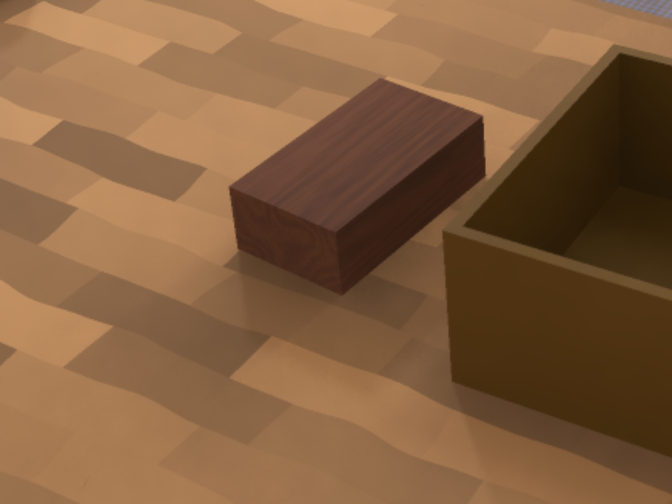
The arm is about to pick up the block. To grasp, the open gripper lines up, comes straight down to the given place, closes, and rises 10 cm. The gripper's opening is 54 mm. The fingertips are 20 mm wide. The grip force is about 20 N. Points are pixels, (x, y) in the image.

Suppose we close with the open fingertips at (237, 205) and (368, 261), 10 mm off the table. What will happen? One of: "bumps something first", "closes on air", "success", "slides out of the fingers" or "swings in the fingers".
success
